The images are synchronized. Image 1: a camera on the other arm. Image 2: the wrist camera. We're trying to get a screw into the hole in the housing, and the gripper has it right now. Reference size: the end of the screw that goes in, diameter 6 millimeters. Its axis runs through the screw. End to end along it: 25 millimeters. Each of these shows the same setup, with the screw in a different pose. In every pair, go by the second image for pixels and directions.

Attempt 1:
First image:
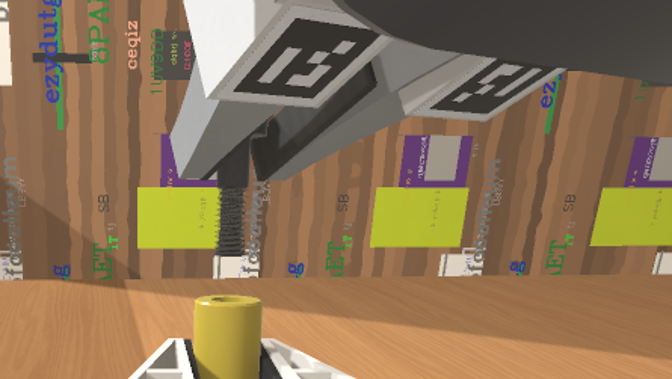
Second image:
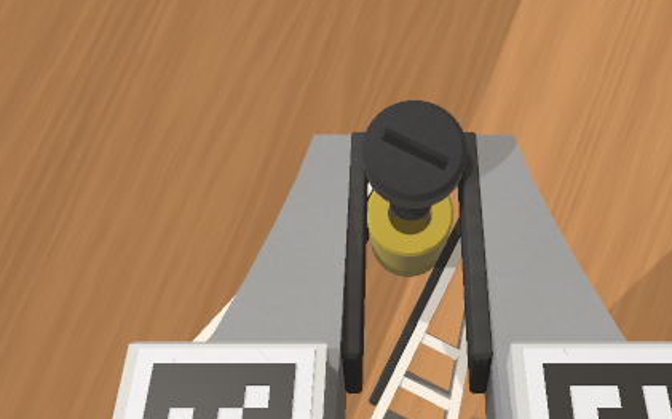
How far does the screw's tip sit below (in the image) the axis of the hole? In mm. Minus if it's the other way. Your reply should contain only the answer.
0.0
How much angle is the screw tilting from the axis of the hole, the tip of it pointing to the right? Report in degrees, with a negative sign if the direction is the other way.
0
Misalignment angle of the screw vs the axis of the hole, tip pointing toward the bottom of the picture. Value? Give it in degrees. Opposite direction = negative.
0

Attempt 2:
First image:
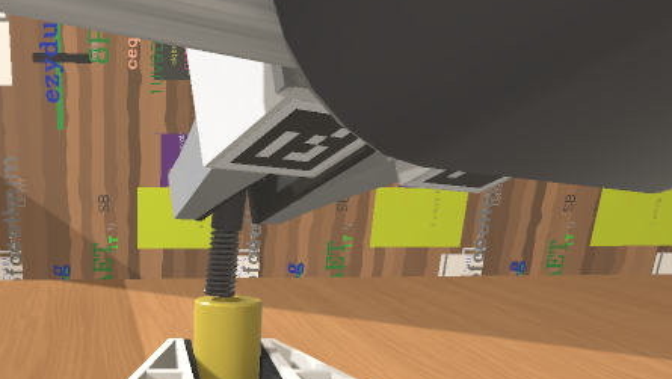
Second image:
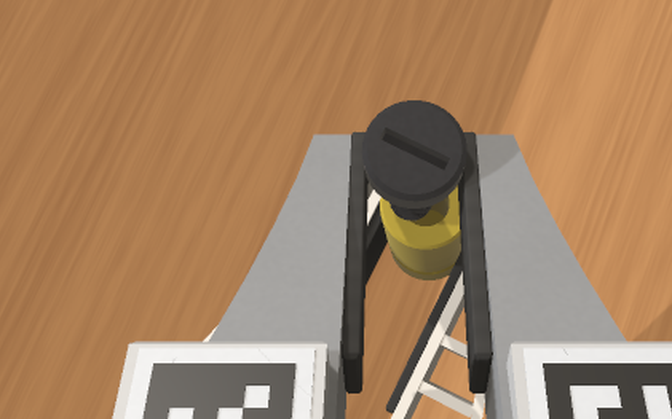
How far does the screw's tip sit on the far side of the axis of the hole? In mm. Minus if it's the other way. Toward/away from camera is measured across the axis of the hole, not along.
0.4
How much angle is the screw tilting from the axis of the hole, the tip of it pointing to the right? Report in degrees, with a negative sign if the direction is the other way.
-3
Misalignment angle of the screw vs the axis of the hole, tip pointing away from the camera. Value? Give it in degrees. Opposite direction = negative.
4

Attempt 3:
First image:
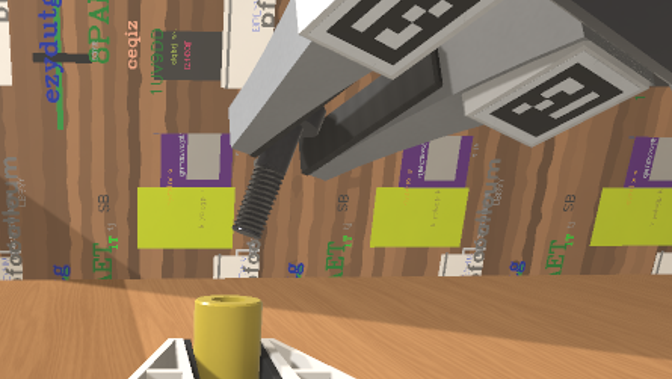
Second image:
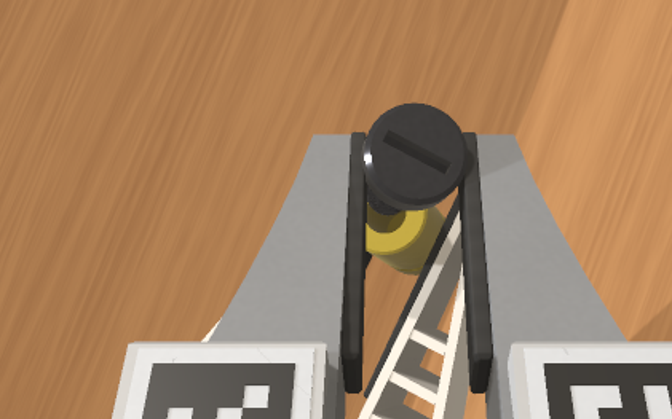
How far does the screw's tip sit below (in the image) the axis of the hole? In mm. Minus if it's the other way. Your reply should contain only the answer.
0.3
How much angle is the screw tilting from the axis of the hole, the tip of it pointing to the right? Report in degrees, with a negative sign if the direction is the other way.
-21
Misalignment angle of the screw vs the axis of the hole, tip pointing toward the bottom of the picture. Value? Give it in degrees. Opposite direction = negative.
-3

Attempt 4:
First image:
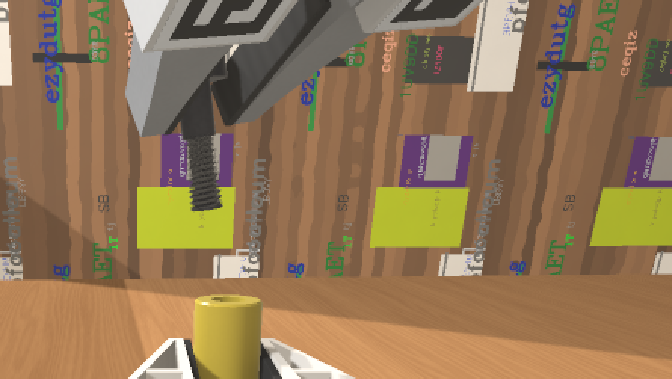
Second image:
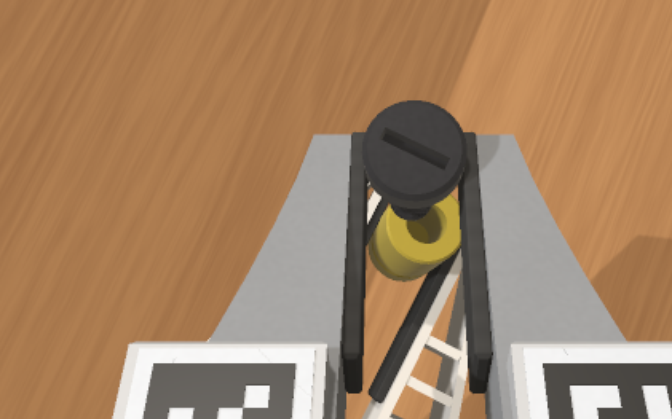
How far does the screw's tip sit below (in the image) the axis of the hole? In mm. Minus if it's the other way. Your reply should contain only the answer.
0.2
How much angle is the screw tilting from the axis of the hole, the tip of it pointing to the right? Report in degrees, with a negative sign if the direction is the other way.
9
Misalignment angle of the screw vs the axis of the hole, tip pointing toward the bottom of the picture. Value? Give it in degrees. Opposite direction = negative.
0

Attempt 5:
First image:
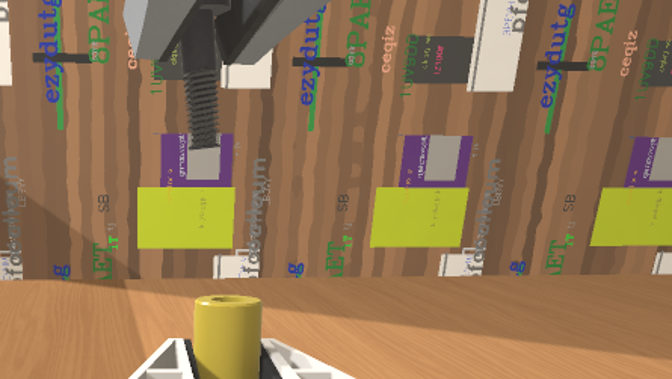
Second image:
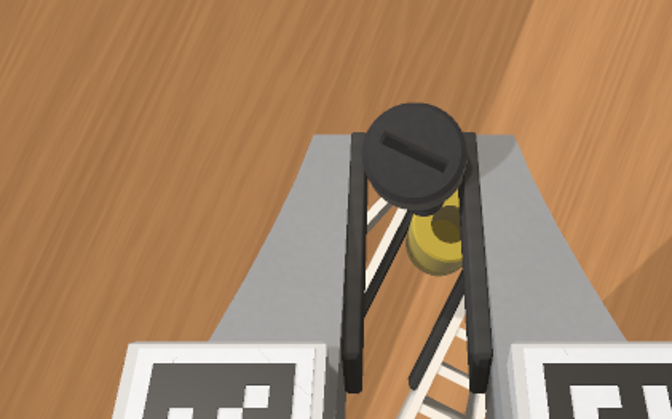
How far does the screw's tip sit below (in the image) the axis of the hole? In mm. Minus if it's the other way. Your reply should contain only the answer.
0.6
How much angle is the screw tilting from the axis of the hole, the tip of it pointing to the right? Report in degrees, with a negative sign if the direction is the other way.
7
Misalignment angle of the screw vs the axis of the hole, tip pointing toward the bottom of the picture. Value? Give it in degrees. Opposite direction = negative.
0

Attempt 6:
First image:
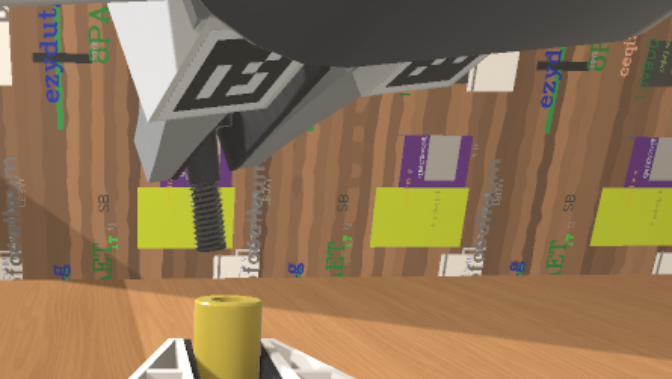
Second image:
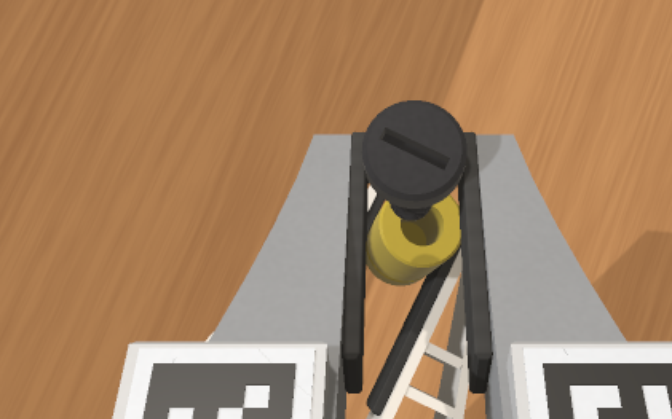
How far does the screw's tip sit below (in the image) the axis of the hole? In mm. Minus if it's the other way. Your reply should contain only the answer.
-1.4
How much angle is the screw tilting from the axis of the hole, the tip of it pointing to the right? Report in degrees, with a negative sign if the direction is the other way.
8
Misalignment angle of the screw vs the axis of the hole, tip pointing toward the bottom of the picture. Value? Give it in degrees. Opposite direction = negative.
0
